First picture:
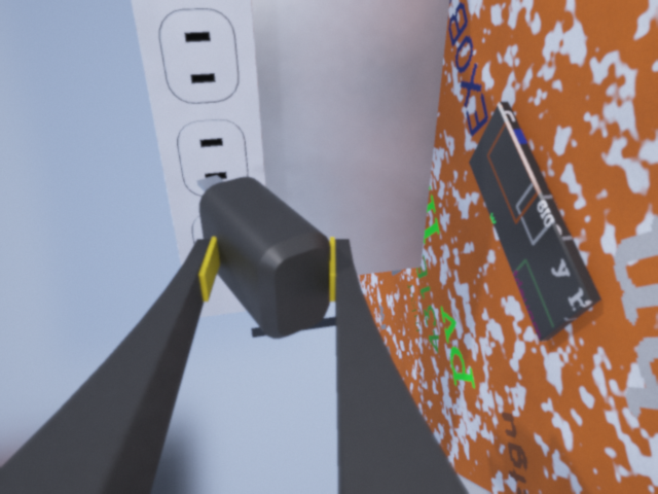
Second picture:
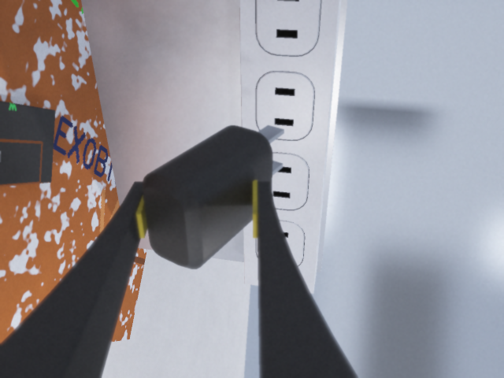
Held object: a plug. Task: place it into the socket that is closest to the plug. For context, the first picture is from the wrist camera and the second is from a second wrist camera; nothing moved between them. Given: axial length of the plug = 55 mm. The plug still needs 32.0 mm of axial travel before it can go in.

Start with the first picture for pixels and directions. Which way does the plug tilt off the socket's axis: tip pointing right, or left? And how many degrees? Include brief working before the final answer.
Tip at [209, 198]
50 mm back along its center line: [291, 282]
If it were straight, that would be at [212, 300]
The difference has a component of 79.8 px right
At about 4.41 px/mm, that's 79.8 / 4.41 = 18.1 mm
Its rear end leans asin(18.1 / 50) = 21° that way, so its tip points left
Answer: 21° left
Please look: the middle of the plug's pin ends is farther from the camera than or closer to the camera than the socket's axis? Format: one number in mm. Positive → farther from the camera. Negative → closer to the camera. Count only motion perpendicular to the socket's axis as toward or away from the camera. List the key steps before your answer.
The first picture: tip at [209, 198], socket at [213, 159]
The second picture: tip at [276, 145], socket at [284, 107]
Let g be the gap along the axis, d the offset away from the first picture's camera, and s the offset to the right in the first picture
s ≈ -1.9 mm
In the first picture it looks 11.6 mm out along the axis: 0.38 g + 0.92 d + 0.01 s = 11.6
In the second picture it looks 13.0 mm out along the axis: 0.4 g - 0.89 d + 0.21 s = 13.0
Solving: g = 32.1 mm, d = -0.6 mm
Answer: -0.6
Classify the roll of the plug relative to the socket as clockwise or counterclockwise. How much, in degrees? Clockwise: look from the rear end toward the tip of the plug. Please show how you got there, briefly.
Across its tip, its midline runs from [199, 201] to [219, 196]
Matched to the socket, that would run from [199, 201] to [219, 196]
So it's rolled about 0°
Answer: 0°
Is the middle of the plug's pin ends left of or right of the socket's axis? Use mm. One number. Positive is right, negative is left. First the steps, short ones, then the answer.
Tip at [209, 198], socket at [213, 159]
Gap along the axis ≈ 32.0 mm
Pushed straight in, it lands at [208, 157]
Its miss has a component of 5.6 px left
Scale that way ≈ 2.91 px/mm
Offset = 5.6 / 2.91 = 1.9 mm
Answer: -1.9
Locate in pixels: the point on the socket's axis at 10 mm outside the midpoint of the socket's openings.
[214, 171]
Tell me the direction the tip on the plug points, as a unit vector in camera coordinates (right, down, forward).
[-0.54, -0.45, 0.71]
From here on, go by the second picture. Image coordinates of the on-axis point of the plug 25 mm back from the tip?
[233, 177]
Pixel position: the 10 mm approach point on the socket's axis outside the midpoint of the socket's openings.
[280, 117]
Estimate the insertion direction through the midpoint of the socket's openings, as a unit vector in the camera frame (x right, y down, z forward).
[0.20, -0.52, 0.83]
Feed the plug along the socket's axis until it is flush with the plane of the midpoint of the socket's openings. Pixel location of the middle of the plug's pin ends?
[289, 109]
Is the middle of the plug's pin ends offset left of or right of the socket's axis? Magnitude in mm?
2.1 mm right
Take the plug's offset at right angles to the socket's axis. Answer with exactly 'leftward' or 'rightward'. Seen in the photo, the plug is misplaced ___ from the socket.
rightward
